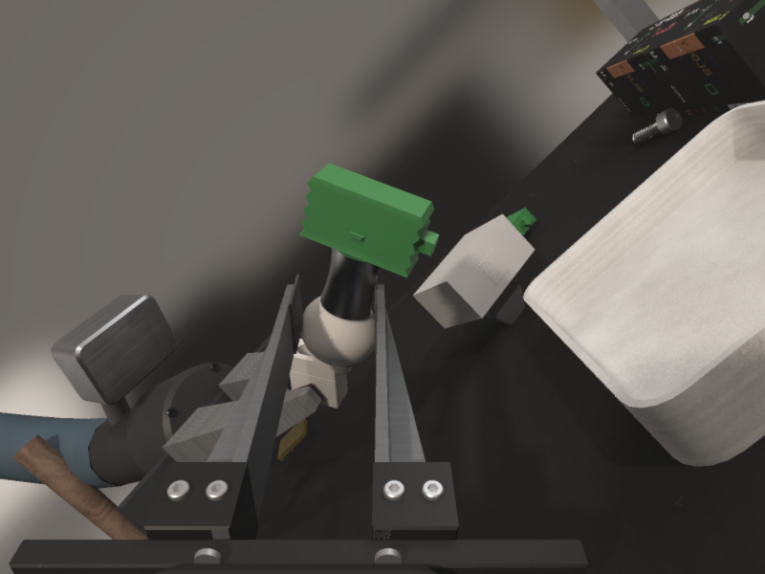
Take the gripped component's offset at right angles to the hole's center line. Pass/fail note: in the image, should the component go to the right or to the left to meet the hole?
To the left
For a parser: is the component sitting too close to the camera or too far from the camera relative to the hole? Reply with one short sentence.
It is too close to the camera.
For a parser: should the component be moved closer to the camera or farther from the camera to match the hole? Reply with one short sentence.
It should be moved farther from the camera.
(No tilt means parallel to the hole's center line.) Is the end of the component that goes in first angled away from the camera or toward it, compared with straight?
away
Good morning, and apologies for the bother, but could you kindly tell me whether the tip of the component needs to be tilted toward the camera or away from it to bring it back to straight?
Toward
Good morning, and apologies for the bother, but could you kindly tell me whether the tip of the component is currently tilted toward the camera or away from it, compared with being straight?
Away
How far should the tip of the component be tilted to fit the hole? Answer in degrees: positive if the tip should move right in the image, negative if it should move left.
+13°
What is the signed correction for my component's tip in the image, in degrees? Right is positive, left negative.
13°
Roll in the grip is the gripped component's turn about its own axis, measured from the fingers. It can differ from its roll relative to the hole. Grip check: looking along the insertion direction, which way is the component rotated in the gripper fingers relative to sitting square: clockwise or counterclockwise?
Clockwise
